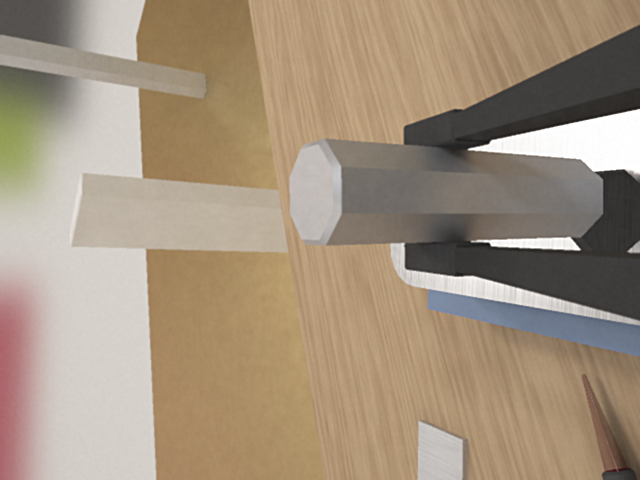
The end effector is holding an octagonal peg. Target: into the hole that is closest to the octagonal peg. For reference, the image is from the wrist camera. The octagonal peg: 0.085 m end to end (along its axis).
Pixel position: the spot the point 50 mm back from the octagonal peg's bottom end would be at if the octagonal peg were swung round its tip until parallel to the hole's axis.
(437, 183)

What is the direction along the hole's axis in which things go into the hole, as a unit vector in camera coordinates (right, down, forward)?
[0.88, 0.04, 0.48]

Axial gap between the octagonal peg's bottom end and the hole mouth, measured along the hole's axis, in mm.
10.1 mm

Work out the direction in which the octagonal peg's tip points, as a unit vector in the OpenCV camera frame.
[0.88, -0.02, 0.48]

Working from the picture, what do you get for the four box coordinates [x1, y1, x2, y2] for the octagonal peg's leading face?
[540, 163, 601, 232]

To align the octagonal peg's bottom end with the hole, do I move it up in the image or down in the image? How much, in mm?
down, 3.2 mm

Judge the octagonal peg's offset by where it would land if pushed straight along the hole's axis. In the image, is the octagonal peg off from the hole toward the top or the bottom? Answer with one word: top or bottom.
top

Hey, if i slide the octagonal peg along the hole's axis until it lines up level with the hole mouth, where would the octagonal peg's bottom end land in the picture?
(590, 201)

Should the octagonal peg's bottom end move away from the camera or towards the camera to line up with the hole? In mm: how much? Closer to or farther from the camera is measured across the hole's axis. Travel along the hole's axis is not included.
towards, 4.8 mm

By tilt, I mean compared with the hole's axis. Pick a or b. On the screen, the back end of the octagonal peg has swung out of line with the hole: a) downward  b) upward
a

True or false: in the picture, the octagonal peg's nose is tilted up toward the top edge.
True

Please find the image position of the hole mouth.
(604, 213)

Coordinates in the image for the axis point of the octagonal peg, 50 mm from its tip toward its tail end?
(436, 196)
